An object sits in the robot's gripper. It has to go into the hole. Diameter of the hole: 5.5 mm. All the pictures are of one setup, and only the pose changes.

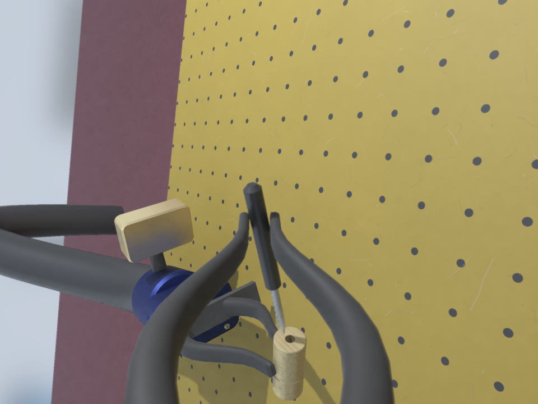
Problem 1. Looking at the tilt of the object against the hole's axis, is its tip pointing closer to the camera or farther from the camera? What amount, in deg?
2 deg farther
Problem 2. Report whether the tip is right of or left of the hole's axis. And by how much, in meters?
0.0034 m left

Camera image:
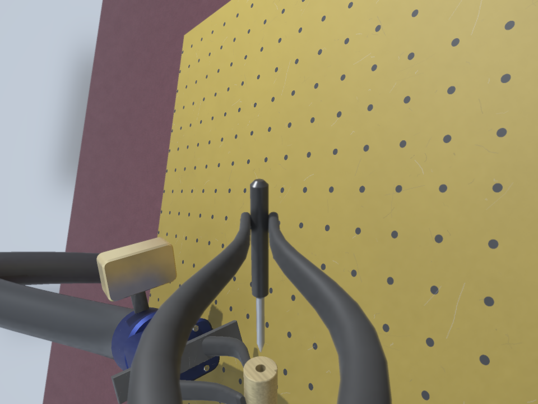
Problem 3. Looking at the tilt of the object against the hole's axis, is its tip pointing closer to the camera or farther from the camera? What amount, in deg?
0 deg
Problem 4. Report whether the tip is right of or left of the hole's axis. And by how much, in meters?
0.0001 m right

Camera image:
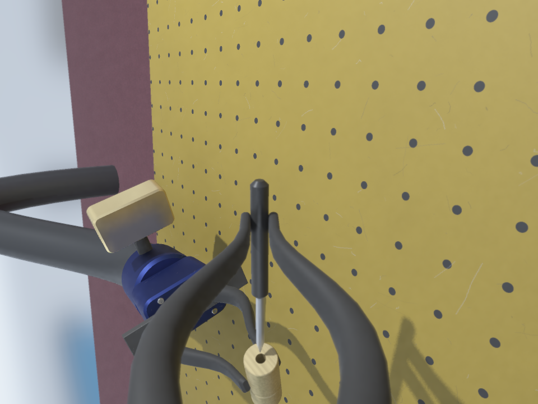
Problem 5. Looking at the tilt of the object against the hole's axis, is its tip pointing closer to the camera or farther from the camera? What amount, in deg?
19 deg closer

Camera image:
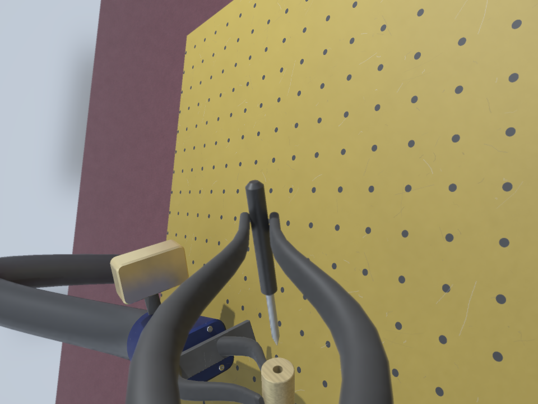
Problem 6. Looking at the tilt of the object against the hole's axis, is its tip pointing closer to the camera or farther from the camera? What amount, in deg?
3 deg farther
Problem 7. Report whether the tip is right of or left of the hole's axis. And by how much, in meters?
0.0001 m left
